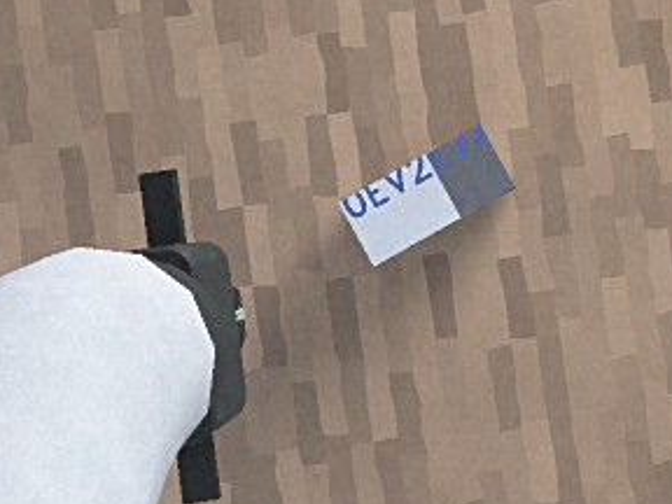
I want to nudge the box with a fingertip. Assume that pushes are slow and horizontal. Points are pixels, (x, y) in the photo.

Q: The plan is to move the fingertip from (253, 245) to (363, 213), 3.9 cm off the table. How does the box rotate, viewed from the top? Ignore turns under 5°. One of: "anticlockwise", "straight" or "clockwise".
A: straight
